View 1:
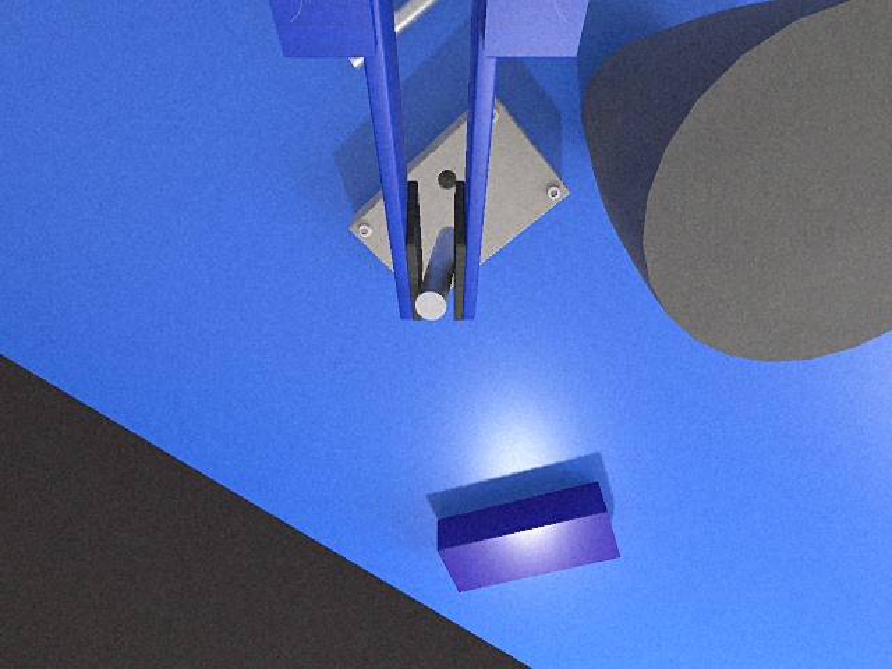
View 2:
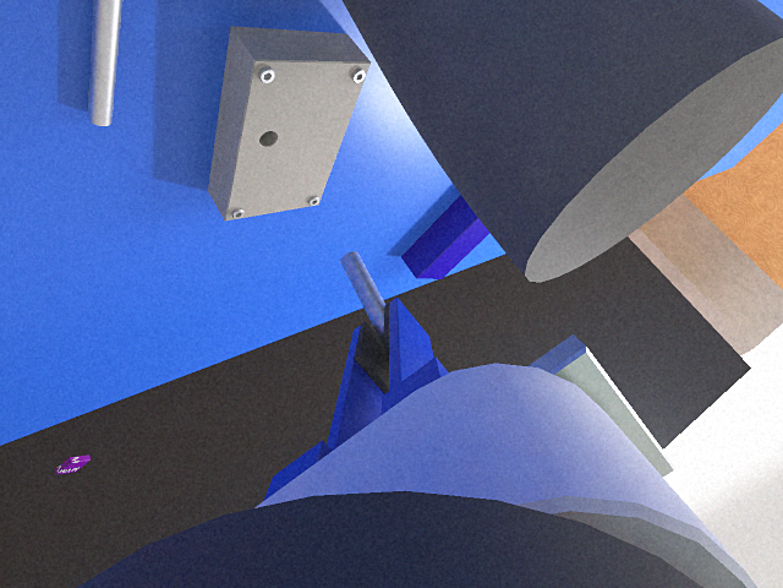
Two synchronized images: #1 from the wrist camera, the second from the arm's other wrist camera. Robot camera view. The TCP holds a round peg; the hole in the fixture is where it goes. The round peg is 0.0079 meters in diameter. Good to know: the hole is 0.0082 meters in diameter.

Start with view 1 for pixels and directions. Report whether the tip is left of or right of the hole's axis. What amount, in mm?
Right, 0.7 mm

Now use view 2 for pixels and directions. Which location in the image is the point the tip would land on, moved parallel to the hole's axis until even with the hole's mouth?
[270, 139]

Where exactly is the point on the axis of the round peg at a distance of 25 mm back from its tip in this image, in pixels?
[377, 310]

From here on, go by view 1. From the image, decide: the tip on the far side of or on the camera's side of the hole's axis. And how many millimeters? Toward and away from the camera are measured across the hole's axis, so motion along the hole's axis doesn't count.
Far side, 0.9 mm

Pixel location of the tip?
[448, 237]

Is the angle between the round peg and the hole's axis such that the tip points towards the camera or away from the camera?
Away

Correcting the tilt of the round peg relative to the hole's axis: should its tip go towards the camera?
Yes

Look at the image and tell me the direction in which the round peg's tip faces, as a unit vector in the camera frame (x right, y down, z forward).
[0.09, -0.47, 0.88]

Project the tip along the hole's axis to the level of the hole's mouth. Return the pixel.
[448, 181]

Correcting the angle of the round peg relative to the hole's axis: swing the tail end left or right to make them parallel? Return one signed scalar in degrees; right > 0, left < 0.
5

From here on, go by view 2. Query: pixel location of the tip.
[349, 257]

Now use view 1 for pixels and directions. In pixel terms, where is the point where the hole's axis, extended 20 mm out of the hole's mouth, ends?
[447, 192]

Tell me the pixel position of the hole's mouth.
[447, 179]

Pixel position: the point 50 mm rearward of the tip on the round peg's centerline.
[432, 298]

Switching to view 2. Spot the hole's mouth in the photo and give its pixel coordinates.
[268, 139]

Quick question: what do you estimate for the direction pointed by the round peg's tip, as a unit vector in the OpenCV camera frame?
[-0.44, -0.81, 0.38]

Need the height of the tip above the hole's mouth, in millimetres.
69.3 mm
